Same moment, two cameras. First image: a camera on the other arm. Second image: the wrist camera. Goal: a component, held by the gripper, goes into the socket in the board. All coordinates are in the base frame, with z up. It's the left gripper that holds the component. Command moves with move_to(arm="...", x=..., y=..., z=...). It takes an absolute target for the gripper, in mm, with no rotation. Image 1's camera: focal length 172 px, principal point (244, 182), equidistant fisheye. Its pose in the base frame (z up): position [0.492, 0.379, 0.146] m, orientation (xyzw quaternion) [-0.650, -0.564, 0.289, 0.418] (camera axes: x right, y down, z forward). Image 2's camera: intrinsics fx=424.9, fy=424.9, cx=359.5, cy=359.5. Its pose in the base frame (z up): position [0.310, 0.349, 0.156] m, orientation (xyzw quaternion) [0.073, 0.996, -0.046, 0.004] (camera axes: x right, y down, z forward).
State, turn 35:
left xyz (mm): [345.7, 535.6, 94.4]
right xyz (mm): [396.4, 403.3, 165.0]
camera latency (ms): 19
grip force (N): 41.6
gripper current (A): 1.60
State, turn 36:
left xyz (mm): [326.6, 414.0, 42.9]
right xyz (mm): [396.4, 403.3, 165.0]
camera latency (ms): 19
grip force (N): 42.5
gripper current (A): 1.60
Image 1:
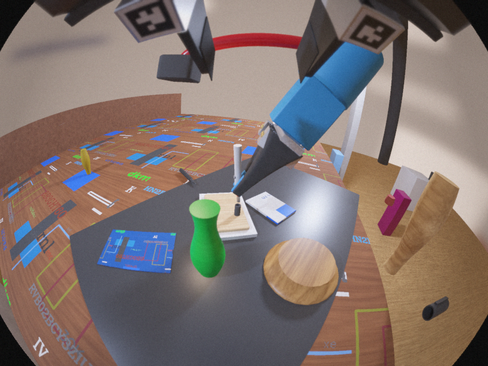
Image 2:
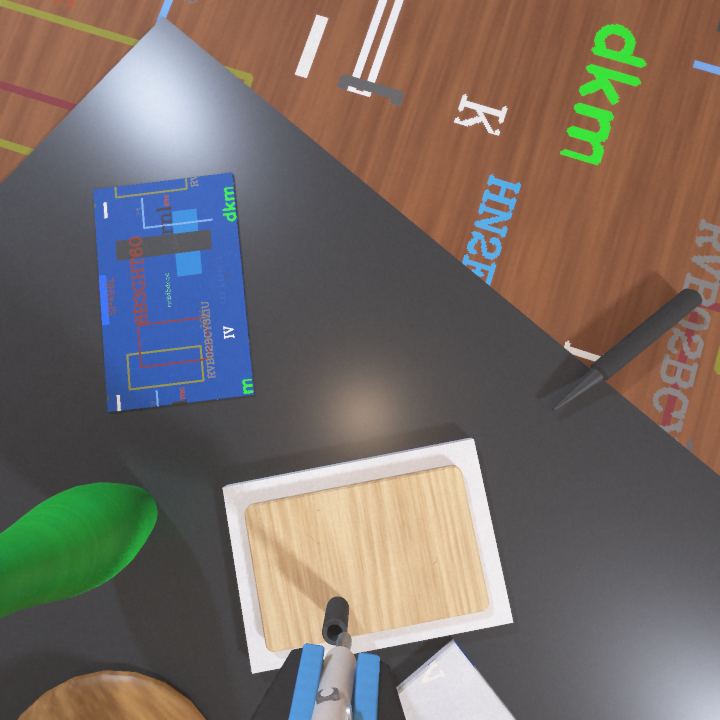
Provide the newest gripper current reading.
1.60 A
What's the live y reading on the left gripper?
414.0 mm
